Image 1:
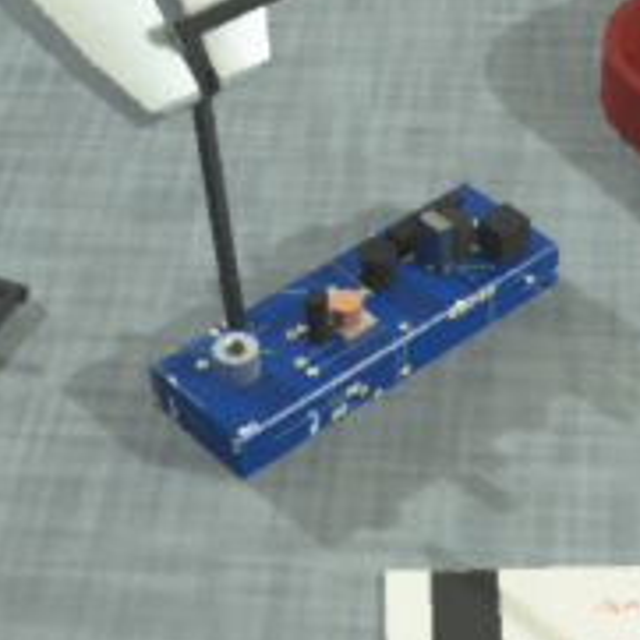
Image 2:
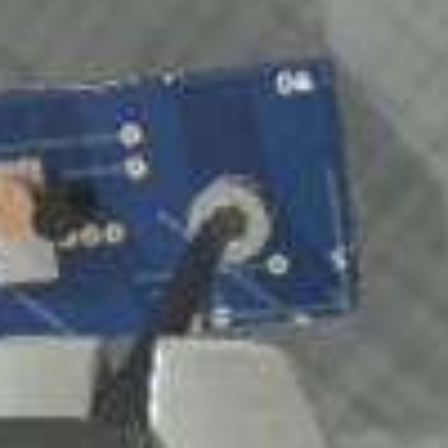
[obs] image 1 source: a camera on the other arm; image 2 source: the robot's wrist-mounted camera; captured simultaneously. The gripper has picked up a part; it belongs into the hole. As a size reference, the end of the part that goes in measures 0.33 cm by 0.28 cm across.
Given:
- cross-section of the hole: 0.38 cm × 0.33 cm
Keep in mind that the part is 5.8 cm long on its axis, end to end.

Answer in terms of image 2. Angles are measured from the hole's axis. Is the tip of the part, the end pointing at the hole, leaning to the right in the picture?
No
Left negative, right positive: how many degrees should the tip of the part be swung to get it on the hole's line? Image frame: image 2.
3°
